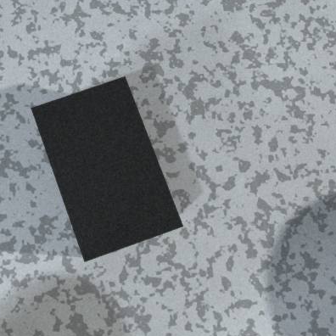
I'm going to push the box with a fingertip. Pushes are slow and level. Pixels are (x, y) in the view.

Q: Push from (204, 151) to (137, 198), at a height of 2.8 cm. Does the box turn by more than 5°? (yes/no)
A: yes

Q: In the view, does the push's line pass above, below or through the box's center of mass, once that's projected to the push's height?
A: Below it

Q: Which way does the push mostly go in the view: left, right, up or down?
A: left
